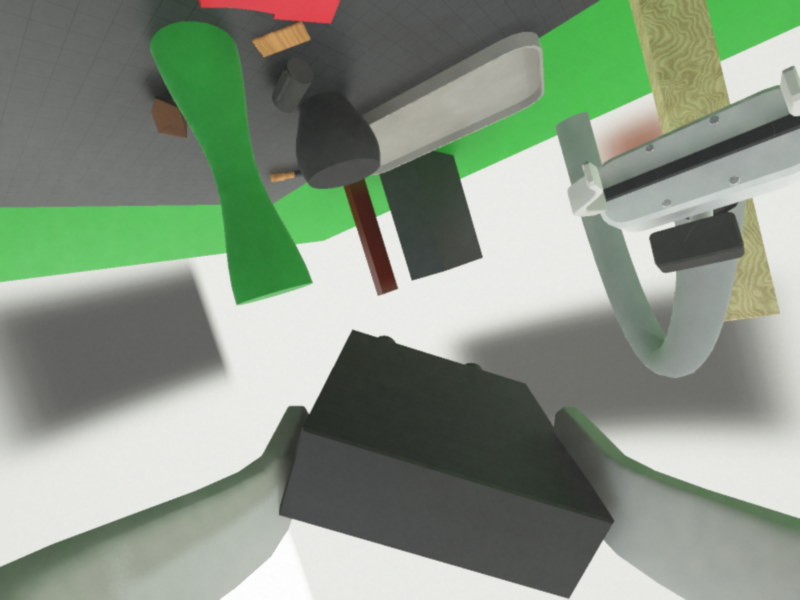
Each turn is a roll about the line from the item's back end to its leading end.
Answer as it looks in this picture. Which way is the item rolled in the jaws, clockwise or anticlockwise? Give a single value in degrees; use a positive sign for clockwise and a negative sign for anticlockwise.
17
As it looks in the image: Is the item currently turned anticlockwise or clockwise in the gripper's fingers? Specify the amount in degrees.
17° clockwise
